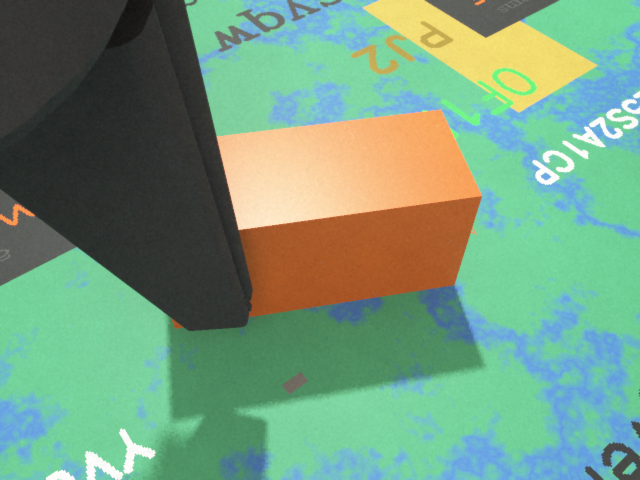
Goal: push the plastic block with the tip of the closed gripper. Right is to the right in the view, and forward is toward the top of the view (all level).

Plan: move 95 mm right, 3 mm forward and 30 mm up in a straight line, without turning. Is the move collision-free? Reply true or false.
true
